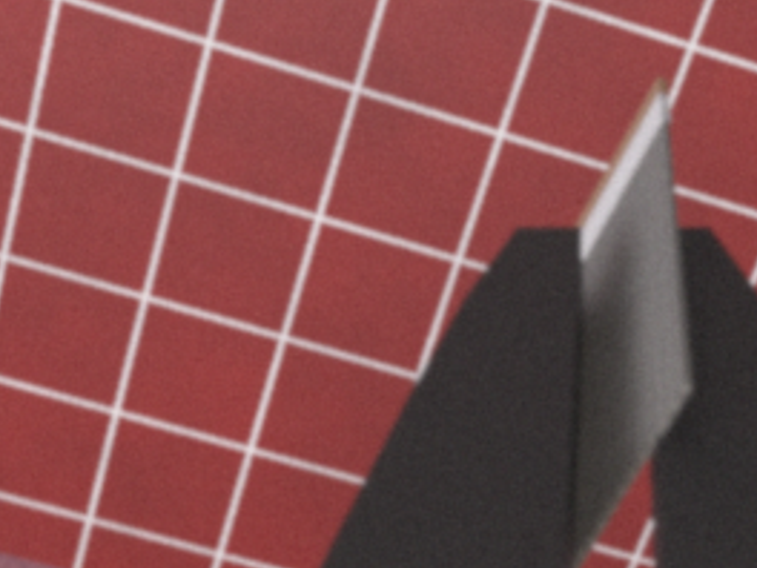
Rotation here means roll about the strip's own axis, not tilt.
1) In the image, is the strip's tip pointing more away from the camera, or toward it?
Away
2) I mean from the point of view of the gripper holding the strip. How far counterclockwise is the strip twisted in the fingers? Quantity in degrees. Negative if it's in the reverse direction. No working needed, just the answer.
-27.0
